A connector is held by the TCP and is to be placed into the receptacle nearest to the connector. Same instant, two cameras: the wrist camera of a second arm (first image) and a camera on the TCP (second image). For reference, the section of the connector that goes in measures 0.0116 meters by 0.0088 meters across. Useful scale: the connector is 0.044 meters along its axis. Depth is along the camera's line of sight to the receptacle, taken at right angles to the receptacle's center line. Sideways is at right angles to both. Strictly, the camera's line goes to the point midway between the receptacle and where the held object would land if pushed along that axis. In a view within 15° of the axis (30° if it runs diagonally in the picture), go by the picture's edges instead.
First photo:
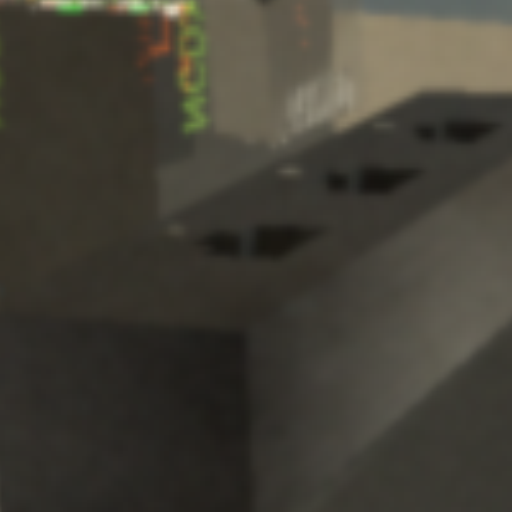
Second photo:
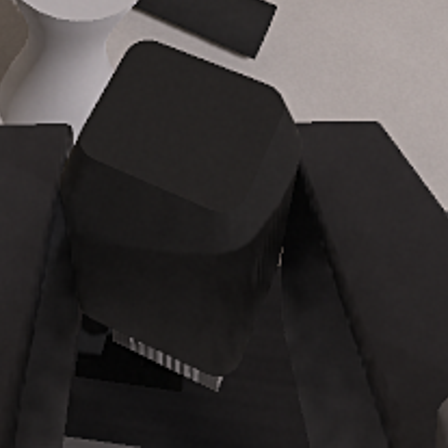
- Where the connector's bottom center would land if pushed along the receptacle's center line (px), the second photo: (164, 366)
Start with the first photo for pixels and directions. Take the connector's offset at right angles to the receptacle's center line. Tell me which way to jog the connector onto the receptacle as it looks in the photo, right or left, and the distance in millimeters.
Left, 2.4 millimeters
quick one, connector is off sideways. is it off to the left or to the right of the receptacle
to the right
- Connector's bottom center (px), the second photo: (177, 337)
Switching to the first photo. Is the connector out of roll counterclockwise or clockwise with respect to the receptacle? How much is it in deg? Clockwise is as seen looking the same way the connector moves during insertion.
Clockwise, 20°
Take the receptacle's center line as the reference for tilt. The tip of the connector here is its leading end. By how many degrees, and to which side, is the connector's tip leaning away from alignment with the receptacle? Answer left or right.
3 degrees, right
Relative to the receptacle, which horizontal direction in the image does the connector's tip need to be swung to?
Left
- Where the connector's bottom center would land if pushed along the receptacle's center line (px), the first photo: (294, 232)
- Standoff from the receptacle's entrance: 9.4 mm
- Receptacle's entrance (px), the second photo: (131, 352)
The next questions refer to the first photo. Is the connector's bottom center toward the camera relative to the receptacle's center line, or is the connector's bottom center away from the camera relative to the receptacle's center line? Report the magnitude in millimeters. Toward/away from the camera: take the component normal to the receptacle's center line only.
Away, 3.2 mm
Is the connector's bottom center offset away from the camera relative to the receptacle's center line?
Yes
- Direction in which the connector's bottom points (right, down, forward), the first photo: [0.10, 0.91, 0.41]
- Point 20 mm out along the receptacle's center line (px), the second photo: (154, 283)
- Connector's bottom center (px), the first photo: (291, 120)
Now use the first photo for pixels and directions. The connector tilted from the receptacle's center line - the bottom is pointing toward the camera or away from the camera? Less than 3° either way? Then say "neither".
Away
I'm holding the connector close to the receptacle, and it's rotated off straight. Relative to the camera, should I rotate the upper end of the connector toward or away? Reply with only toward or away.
away
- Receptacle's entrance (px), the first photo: (265, 241)
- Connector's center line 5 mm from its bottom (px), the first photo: (287, 62)
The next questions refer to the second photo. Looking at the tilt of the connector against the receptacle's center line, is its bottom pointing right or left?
Right
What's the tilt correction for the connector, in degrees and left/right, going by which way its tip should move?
7° left
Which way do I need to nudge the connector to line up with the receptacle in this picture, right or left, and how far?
Left, 4.0 mm
